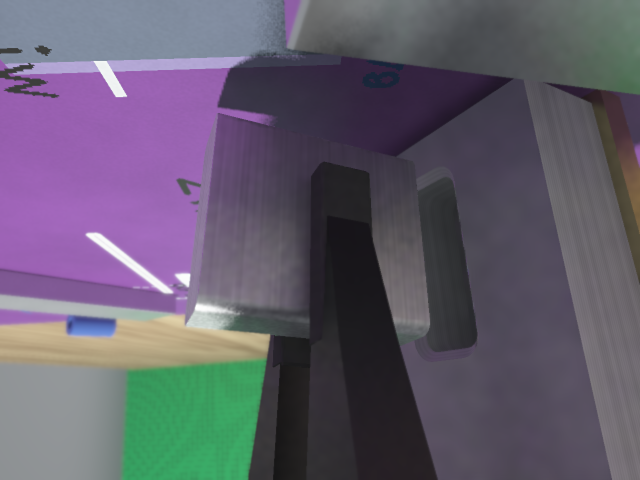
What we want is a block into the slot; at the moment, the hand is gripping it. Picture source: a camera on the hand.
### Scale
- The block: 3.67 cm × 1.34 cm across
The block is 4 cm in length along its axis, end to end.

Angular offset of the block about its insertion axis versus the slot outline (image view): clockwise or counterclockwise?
counterclockwise

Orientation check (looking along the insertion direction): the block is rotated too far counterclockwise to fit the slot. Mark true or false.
True

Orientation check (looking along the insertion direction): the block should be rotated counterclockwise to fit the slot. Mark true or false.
False

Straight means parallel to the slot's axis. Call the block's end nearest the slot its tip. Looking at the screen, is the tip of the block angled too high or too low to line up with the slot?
Too low

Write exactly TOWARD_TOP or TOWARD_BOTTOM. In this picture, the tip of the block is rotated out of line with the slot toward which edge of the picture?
TOWARD_BOTTOM

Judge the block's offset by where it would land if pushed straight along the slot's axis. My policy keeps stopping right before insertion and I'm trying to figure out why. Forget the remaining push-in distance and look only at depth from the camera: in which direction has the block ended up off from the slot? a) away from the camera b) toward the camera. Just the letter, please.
b

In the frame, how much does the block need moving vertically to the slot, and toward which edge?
2 mm, toward the bottom edge

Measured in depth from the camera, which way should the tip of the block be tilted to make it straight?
Away from the camera

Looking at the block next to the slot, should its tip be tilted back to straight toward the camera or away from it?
Its tip should be tilted back away from the camera.

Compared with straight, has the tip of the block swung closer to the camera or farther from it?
closer
